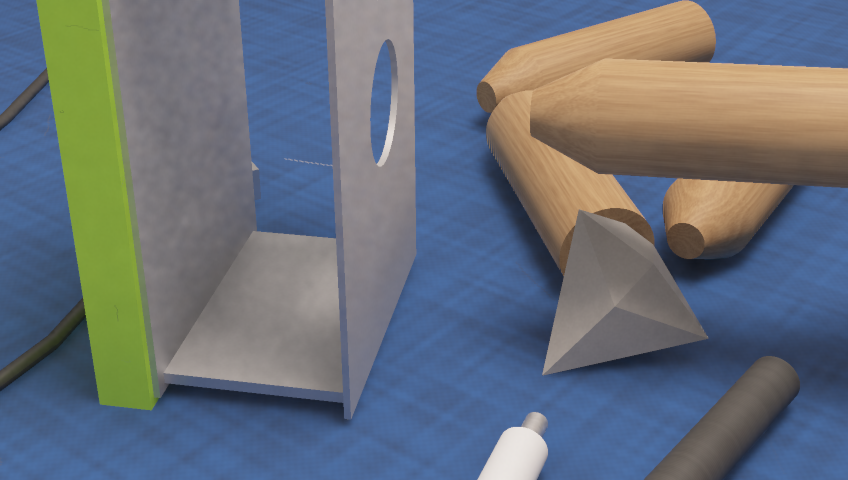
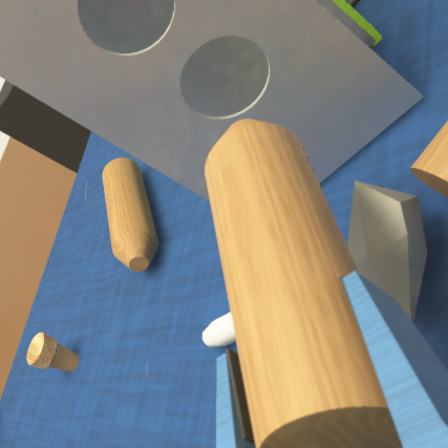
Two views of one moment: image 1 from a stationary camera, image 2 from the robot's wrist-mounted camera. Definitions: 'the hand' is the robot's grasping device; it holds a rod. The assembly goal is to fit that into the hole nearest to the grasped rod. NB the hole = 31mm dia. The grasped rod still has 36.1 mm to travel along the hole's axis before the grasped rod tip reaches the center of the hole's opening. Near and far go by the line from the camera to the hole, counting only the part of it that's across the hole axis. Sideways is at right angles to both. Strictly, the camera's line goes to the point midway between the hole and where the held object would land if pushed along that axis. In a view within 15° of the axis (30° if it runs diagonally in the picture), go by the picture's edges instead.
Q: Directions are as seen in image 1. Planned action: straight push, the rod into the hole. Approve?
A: Yes. It's lined up and straight, so push it straight in.
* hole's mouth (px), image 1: (384, 103)
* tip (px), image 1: (532, 113)
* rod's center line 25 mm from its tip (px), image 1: (638, 118)
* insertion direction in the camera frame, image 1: [-0.98, -0.09, 0.17]
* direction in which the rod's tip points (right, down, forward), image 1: [-0.98, -0.07, 0.18]
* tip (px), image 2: (244, 135)
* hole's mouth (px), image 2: (224, 79)
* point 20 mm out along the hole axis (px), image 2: (234, 109)
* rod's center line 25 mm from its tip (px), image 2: (259, 184)
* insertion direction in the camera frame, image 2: [0.00, -0.70, 0.71]
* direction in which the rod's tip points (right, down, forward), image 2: [0.02, -0.69, 0.72]
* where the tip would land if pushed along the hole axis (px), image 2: (225, 78)
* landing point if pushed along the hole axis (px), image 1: (385, 102)
